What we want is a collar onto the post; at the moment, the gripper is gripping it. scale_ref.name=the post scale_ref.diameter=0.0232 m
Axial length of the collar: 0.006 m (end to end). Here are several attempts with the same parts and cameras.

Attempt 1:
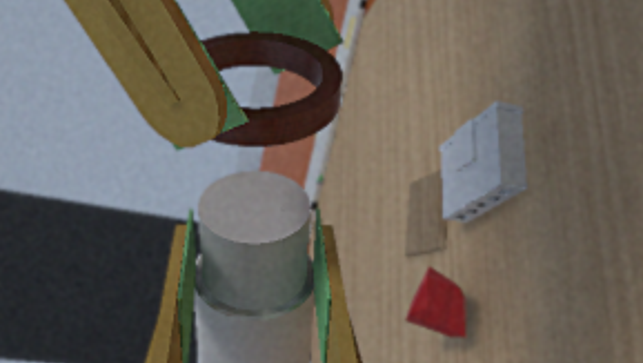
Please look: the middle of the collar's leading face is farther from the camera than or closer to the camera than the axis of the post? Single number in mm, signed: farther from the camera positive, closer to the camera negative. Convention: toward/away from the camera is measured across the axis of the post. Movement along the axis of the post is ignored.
0
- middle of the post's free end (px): (254, 204)
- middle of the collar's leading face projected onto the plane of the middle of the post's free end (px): (254, 204)

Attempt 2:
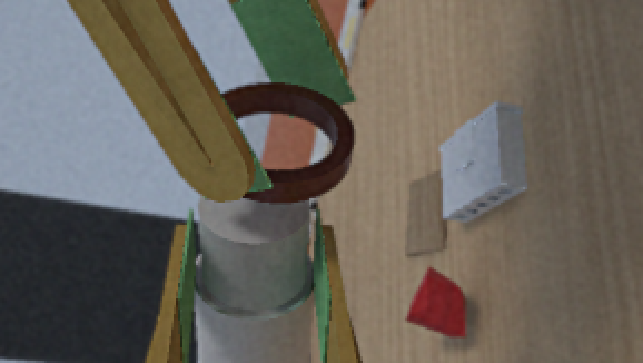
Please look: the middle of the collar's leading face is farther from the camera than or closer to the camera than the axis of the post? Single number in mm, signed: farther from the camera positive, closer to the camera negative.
6
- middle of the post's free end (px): (254, 204)
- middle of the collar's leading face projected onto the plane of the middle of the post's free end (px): (273, 186)

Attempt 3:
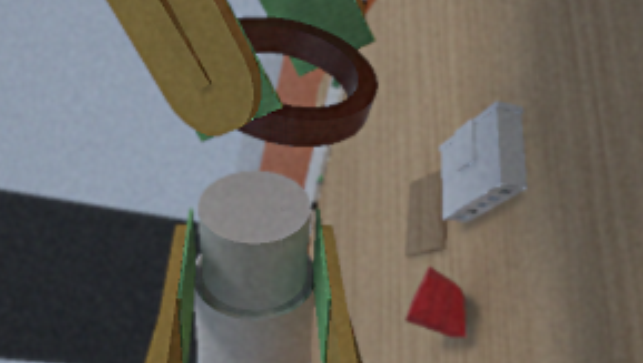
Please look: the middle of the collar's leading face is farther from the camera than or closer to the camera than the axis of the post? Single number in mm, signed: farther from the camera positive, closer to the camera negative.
-4
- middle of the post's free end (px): (254, 204)
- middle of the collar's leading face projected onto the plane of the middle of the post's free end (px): (278, 216)

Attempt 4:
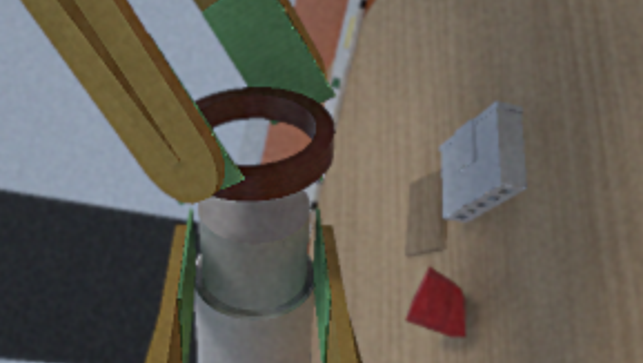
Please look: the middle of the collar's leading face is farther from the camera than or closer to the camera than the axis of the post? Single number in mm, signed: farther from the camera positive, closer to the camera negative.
0
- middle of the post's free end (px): (254, 204)
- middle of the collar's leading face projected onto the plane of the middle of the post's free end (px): (253, 205)

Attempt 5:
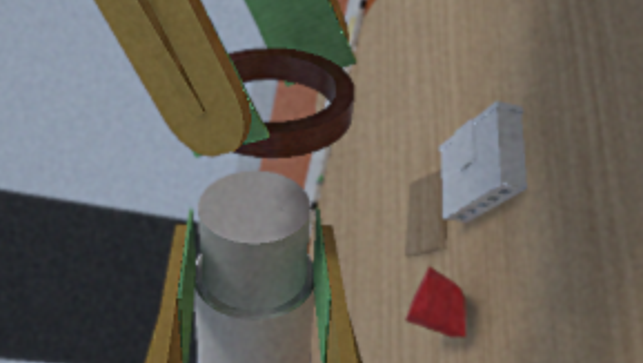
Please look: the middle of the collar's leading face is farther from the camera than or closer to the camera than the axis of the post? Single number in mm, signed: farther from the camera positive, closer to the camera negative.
4
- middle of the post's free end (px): (254, 204)
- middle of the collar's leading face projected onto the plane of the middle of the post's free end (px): (269, 191)

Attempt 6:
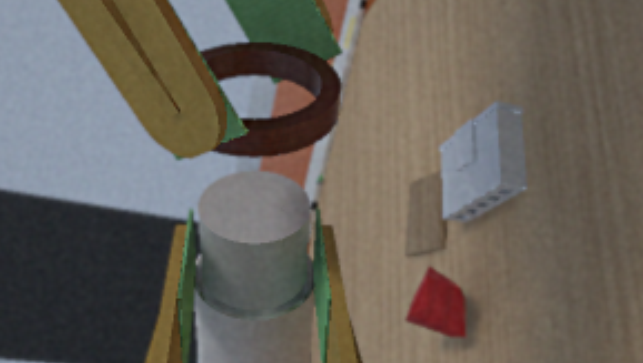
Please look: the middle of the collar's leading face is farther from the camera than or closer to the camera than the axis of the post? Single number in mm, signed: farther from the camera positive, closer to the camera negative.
0
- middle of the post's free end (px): (254, 204)
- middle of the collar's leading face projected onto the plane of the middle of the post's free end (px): (254, 204)
